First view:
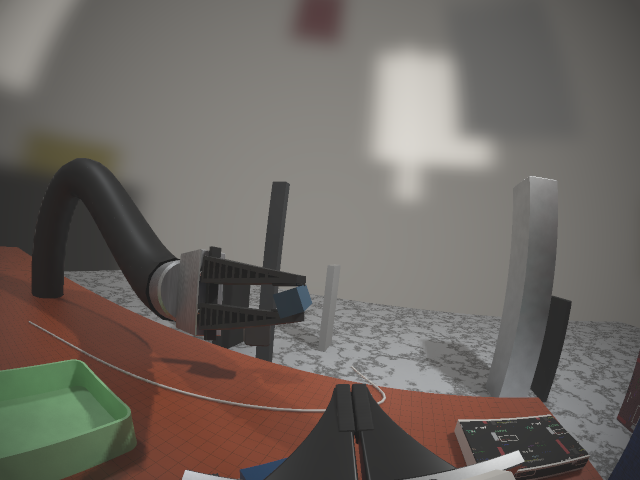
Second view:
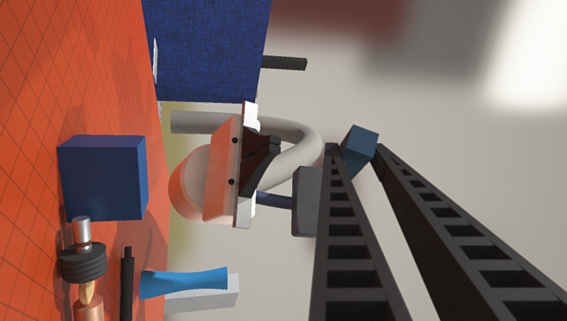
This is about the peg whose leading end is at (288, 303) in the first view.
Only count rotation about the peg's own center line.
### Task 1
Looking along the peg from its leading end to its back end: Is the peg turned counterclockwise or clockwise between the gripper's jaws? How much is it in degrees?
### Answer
Counterclockwise, 20°
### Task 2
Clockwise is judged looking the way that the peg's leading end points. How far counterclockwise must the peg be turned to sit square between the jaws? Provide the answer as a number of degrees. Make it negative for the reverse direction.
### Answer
20
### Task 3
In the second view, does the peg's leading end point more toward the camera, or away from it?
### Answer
Away
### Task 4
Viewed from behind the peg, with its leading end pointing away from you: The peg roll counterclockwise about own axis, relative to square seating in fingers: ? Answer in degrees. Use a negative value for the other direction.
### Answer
-20
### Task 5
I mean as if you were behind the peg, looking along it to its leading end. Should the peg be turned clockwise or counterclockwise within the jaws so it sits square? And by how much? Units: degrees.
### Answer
Counterclockwise, 20°
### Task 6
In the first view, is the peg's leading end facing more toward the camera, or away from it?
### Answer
Toward
